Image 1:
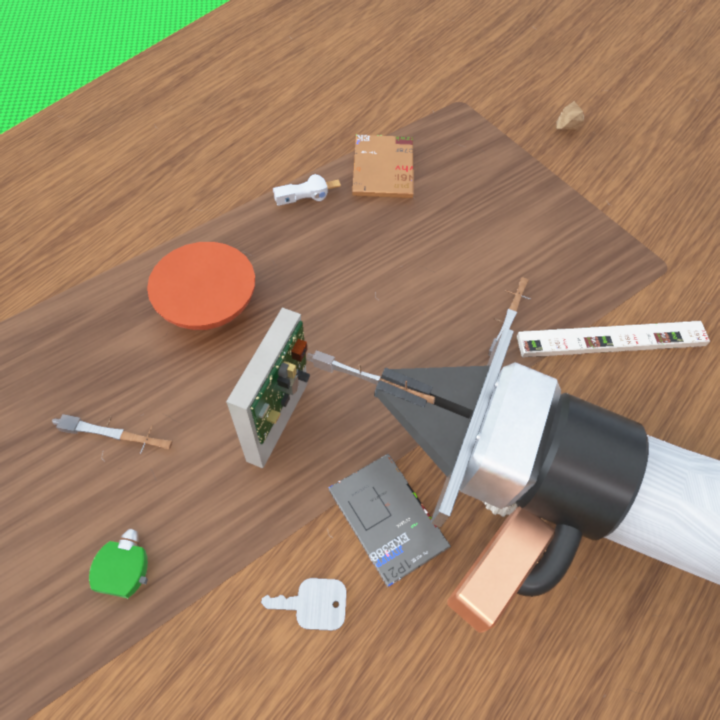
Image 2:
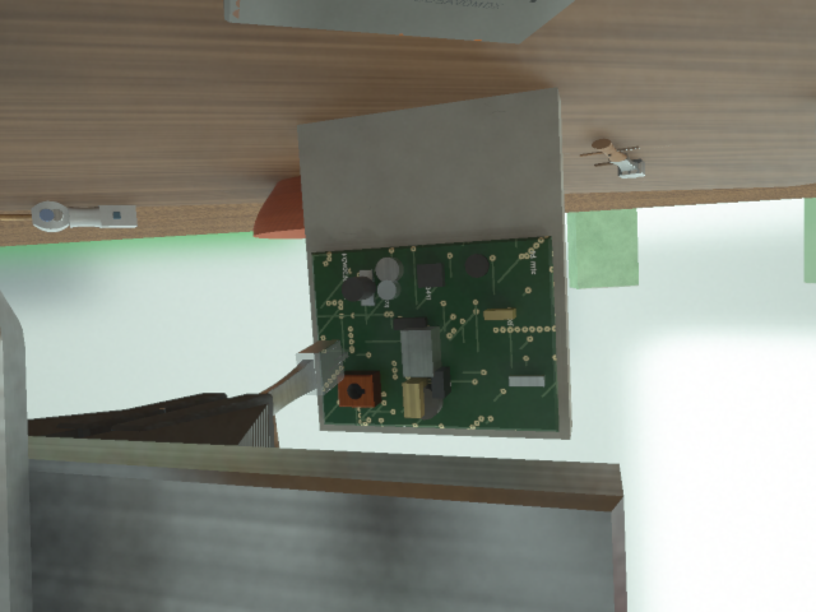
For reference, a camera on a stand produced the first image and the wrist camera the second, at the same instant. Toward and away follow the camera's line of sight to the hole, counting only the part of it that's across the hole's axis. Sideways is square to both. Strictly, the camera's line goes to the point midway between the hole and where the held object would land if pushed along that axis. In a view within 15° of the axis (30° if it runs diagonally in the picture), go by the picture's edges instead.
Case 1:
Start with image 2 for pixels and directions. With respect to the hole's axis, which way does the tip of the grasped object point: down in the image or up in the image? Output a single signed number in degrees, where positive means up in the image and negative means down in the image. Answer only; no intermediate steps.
+6

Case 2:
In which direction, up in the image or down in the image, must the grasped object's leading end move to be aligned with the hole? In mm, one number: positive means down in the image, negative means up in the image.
+10.0

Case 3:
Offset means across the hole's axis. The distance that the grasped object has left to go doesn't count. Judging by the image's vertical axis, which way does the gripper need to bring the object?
Down
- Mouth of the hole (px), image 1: [304, 352]
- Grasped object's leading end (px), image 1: [308, 356]
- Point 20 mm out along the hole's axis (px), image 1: [336, 363]
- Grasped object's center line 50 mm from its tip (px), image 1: [386, 383]
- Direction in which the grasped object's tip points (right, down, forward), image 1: [-0.90, -0.31, 0.29]
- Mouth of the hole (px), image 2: [354, 391]
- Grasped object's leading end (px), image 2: [338, 354]
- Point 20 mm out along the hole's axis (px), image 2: [317, 412]
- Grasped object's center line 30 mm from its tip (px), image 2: [280, 394]
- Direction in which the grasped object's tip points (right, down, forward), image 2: [0.25, -0.20, 0.95]
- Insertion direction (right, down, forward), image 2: [0.30, -0.10, 0.95]
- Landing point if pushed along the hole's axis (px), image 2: [339, 353]
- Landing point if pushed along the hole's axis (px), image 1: [307, 355]

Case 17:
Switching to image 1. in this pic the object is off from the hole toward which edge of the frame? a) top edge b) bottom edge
b

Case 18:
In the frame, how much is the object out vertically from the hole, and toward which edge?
1.4 mm, toward the bottom edge
